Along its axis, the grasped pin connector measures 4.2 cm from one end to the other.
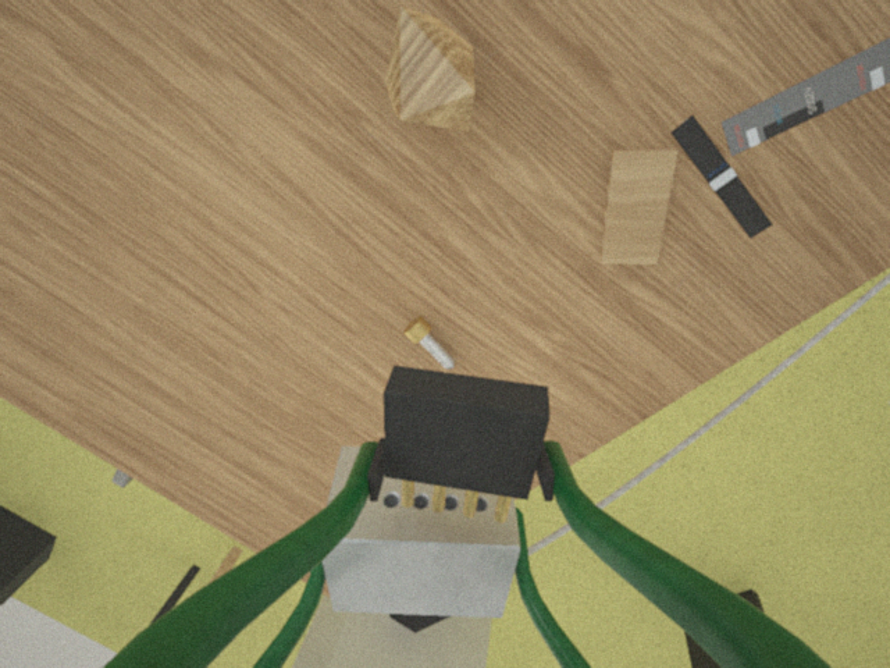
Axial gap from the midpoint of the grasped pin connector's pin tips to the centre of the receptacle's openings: 4.5 mm
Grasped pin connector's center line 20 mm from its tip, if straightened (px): (458, 459)

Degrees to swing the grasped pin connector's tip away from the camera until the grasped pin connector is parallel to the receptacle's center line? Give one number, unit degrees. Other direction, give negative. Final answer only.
1.0
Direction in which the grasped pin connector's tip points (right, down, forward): [-0.06, 0.82, 0.57]

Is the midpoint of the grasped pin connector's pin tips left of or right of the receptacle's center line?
Right

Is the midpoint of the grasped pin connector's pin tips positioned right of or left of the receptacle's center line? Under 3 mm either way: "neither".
Right

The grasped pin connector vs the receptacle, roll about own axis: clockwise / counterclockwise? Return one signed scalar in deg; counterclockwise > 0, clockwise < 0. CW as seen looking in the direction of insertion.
-7.2
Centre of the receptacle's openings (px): (435, 501)

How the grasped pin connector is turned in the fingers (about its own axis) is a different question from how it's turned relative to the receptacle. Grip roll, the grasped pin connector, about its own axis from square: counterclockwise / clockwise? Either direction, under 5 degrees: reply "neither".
Clockwise
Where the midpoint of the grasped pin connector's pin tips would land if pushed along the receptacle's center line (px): (452, 519)
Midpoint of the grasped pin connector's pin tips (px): (453, 509)

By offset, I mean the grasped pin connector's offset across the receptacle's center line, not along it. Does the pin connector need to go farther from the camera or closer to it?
Farther from the camera, by 4.9 mm.
